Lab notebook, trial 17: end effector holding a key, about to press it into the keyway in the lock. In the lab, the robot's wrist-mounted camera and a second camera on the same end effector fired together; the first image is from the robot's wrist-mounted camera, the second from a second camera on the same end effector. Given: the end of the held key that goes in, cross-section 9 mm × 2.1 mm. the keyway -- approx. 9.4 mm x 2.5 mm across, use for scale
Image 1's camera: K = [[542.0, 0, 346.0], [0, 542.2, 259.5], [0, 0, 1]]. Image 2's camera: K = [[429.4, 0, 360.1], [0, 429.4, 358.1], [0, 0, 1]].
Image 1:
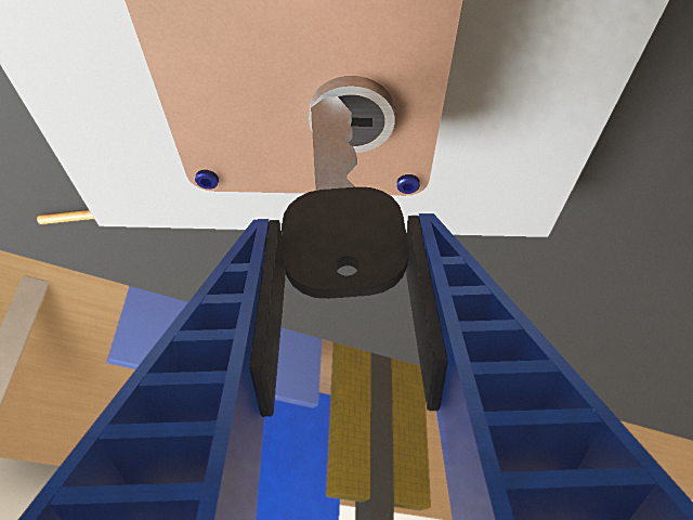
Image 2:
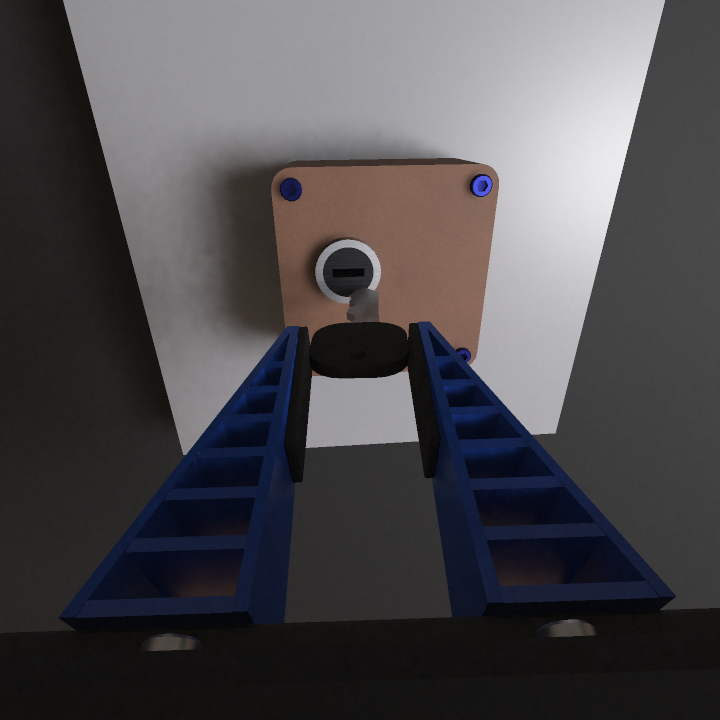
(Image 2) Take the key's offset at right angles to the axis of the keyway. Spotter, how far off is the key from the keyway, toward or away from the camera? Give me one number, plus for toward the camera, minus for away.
-7 mm
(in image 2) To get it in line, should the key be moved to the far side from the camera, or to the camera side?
To the camera side, 7 mm.
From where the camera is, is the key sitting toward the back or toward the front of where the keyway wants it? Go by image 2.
back
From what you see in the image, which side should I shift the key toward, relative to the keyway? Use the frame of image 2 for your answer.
The left
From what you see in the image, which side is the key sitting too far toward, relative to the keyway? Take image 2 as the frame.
The right
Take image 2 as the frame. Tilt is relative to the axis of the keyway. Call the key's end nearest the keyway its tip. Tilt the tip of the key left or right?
Left
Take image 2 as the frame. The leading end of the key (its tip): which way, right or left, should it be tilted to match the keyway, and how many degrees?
Left, 6°
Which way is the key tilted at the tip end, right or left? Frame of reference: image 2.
Right
